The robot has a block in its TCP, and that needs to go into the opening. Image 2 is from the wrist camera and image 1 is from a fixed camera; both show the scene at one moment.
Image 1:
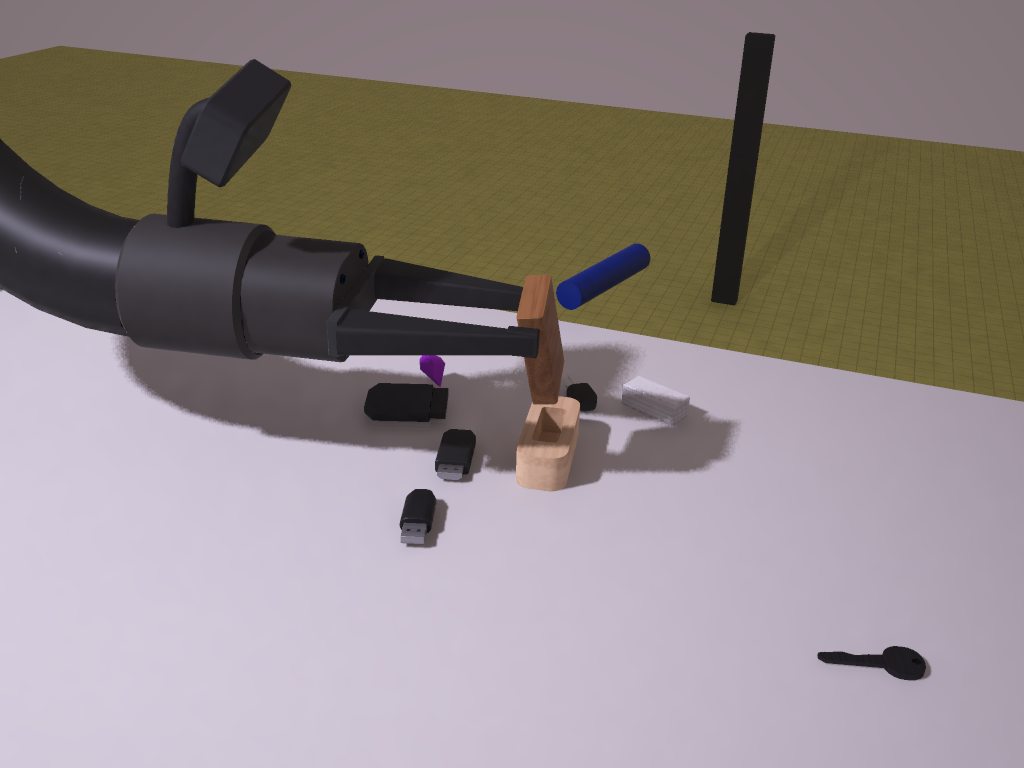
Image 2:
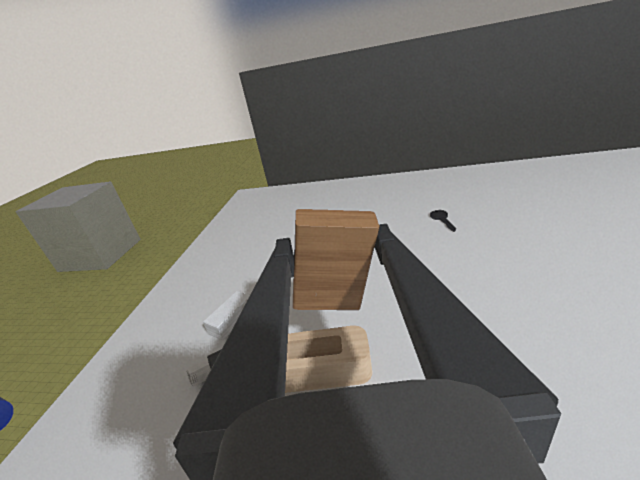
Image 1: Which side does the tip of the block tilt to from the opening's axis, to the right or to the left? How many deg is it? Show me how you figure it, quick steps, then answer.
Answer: Tip at (548, 381)
50 mm back along its center line: (536, 308)
If it were straight, that would be at (552, 297)
The difference has a component of 15.9 px to the left
At about 1.91 px/mm, that's 15.9 / 1.91 = 8.3 mm
Its top leans asin(8.3 / 50) = 10° that way, so its tip points to the right
=> 10° right

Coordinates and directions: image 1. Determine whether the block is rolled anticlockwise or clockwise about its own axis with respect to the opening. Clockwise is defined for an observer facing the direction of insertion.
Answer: Anticlockwise

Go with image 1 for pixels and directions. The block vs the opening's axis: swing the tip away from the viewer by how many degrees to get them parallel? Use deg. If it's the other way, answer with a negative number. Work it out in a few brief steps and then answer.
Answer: If it were straight, the block would be seen about 62° from end-on
It's seen about 50° from end-on
Its top leans 62 - 50 = 12° toward the viewer, so its tip points away from the viewer
=> -12

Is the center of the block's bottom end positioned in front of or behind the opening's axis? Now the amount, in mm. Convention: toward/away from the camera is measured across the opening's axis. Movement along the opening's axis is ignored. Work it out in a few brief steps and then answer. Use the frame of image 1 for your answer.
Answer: Image 1: tip at (548, 381), opening at (549, 424)
Image 2: tip at (326, 300), opening at (310, 347)
Let g be the gap along the axis, d the offset away from image 1's camera, and s the offset to the right in image 1
s ≈ -1.9 mm
In image 1 it looks 23.5 mm out along the axis: 0.86 g + 0.5 d = 23.5
In image 2 it looks 15.4 mm across the axis (right is positive): -1.0 d + 0.08 s = 15.4
Solving: g = 36.4 mm, d = -15.6 mm
=> 15.6 mm in front
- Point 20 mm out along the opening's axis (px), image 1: (551, 394)
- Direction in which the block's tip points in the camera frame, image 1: [0.15, 0.76, 0.63]
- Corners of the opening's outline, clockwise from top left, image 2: (280, 342), (340, 334), (342, 353), (278, 361)
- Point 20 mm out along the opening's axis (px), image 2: (304, 324)
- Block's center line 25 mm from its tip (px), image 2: (330, 269)
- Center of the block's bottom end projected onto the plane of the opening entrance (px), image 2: (335, 344)
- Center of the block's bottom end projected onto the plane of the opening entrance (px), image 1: (545, 437)
